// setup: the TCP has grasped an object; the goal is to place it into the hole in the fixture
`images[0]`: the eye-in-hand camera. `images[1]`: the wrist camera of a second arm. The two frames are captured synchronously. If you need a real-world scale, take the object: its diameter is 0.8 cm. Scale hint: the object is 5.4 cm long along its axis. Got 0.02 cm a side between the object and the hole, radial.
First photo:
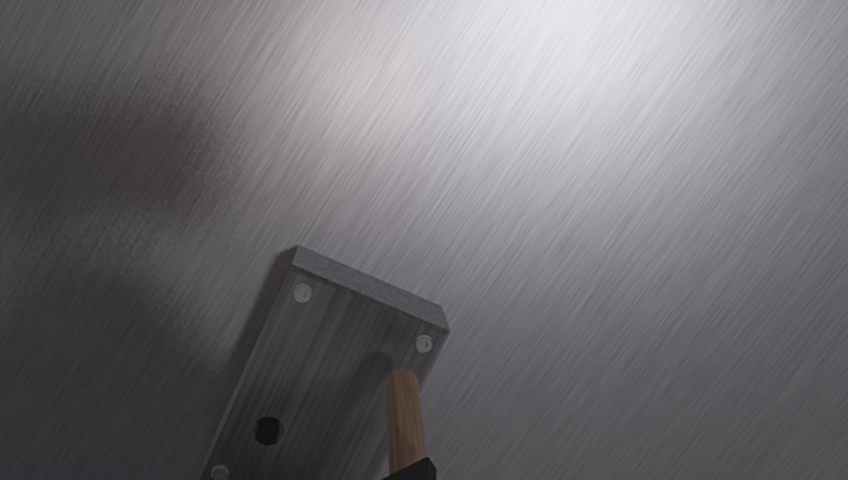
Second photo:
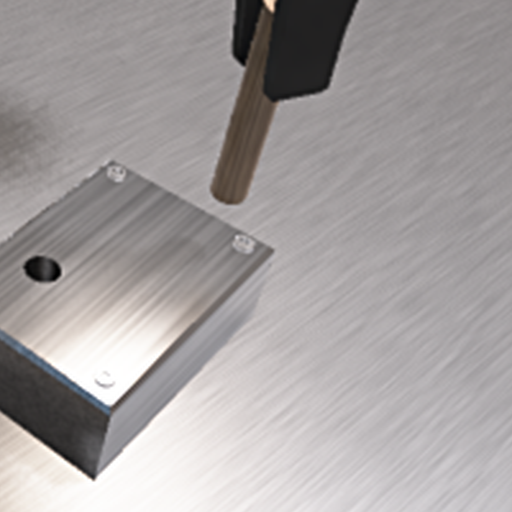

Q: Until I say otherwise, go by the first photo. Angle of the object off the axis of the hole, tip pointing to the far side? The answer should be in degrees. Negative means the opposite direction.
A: -11
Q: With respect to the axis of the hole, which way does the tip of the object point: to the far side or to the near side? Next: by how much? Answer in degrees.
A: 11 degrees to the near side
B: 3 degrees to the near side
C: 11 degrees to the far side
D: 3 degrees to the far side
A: A
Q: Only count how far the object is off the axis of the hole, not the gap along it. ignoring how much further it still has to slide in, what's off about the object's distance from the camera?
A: it's too close
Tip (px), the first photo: (401, 382)
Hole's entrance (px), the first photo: (268, 431)
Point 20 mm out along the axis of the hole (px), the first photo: (257, 472)
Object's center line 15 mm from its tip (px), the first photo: (405, 423)
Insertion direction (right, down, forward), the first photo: [-0.09, -0.23, 0.97]
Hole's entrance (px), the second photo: (42, 269)
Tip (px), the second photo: (228, 190)
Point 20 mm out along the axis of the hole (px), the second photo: (54, 200)
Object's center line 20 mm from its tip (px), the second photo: (248, 129)
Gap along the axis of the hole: 17.1 mm
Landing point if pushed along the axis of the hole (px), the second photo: (211, 247)
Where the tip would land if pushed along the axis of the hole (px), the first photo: (398, 355)
